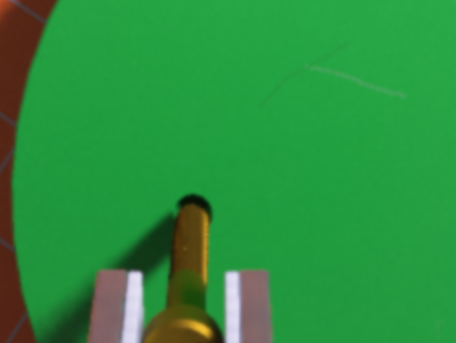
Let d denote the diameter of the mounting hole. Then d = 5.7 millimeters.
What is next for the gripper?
It's lined up and straight, so slide it straight in.

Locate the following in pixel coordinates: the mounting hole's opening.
[192, 214]

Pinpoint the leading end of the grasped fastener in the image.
[191, 222]

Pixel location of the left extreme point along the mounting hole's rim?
[173, 212]

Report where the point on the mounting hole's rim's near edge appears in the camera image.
[194, 193]

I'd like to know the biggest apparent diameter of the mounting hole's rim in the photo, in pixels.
41 px

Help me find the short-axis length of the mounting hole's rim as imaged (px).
39 px

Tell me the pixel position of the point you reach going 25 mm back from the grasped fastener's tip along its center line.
[184, 322]

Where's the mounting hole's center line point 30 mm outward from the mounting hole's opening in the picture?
[185, 334]

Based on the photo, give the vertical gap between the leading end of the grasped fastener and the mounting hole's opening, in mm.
3 mm

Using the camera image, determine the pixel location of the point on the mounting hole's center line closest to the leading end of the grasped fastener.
[192, 222]

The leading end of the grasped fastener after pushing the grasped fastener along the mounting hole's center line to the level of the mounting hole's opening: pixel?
[191, 213]
